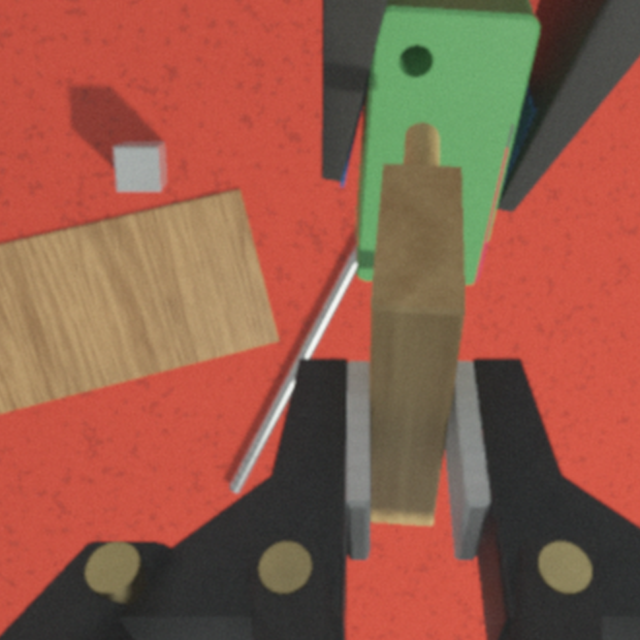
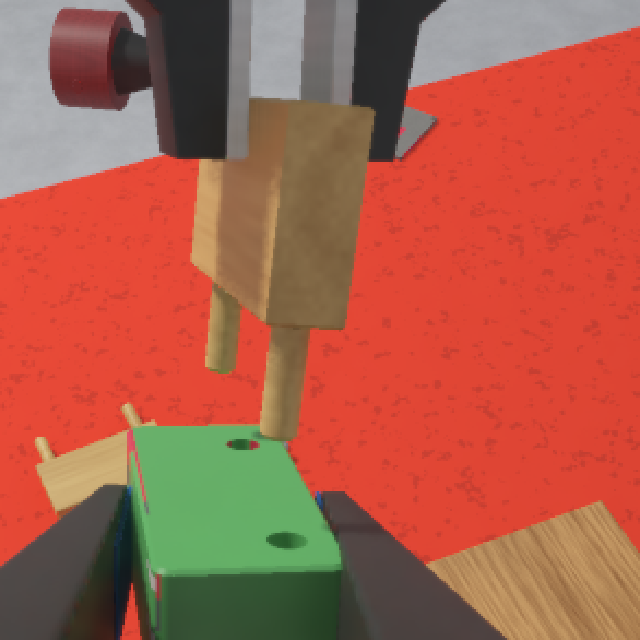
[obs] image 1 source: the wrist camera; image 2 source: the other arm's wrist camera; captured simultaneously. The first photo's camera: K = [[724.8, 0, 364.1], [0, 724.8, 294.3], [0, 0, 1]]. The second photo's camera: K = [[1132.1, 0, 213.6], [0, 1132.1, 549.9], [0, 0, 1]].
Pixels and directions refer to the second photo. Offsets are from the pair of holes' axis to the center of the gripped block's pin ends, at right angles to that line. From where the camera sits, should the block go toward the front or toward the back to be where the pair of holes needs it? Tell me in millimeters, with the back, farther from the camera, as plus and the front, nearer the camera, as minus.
-4.3 mm

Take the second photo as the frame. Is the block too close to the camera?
No.

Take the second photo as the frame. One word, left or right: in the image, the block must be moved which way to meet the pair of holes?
right

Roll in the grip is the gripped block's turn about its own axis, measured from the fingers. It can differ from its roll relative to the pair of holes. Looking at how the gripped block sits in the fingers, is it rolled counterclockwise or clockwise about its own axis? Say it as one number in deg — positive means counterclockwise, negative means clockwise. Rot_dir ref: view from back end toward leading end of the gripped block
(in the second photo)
0

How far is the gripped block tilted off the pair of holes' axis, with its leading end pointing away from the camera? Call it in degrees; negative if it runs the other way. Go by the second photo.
-3

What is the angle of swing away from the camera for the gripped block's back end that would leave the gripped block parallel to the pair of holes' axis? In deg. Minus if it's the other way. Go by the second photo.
-3

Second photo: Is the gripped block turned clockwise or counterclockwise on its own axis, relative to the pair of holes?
Counterclockwise

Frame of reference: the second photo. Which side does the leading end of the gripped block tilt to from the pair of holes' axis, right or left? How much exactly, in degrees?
4 degrees left

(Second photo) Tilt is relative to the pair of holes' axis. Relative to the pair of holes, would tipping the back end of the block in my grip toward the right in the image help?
No
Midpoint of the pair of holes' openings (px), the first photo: x=403, y=162
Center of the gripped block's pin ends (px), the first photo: x=415, y=228
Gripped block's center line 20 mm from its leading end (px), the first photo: x=411, y=330
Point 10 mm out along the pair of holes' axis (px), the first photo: x=406, y=202
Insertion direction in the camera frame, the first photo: [0.00, -0.70, 0.71]
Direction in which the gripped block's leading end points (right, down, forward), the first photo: [0.07, -0.73, 0.68]
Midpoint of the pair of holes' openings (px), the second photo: x=262, y=487
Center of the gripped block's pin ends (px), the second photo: x=246, y=400
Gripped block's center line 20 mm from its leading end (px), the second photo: x=262, y=242
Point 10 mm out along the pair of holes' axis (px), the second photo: x=266, y=413
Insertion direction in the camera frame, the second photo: [-0.03, 0.91, 0.42]
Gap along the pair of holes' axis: 10.3 mm
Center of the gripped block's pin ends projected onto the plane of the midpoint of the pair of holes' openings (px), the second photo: x=243, y=475
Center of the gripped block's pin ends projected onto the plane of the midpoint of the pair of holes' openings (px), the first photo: x=412, y=187

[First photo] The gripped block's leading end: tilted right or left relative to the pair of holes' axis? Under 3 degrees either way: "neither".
Right

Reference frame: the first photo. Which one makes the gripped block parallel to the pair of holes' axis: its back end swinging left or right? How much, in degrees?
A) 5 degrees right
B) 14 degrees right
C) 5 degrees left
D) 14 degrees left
A

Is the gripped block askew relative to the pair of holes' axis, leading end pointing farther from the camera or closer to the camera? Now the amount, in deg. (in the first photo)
2 degrees closer

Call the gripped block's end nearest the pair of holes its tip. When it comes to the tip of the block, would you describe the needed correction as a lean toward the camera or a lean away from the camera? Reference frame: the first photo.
Away
